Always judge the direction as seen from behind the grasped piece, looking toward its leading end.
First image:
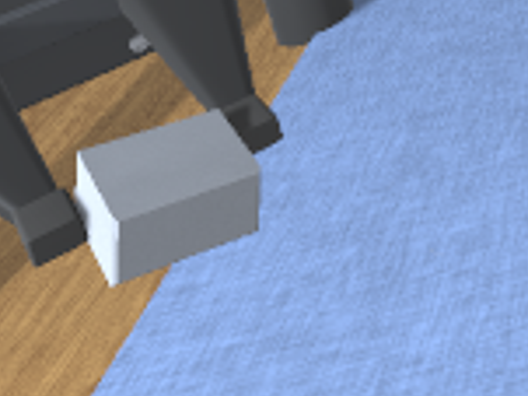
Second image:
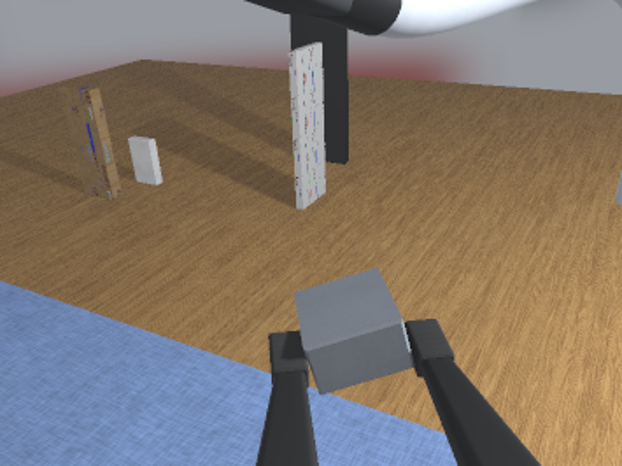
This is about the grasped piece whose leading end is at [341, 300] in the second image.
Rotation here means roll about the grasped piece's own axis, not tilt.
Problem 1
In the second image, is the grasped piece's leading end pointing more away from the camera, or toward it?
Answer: away

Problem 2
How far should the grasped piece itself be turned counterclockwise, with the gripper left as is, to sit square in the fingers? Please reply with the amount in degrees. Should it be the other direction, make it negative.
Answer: -14

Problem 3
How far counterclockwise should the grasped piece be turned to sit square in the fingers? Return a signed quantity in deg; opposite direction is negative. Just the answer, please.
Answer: -14
